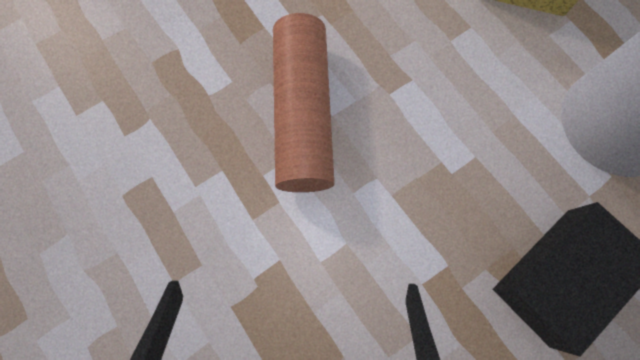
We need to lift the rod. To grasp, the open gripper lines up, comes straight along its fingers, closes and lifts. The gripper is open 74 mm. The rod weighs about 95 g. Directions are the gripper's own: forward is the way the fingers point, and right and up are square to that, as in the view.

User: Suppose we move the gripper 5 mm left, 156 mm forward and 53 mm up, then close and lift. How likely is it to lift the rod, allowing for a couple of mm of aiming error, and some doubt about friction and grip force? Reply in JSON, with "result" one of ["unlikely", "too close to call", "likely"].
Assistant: {"result": "unlikely"}

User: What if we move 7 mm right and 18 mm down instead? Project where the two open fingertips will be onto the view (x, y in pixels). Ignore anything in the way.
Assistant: [212, 321] and [421, 324]

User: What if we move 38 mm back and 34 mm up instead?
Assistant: [84, 333] and [462, 340]

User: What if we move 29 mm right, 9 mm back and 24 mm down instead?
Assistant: [272, 355] and [488, 358]

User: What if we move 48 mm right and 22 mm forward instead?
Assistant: [326, 242] and [526, 245]
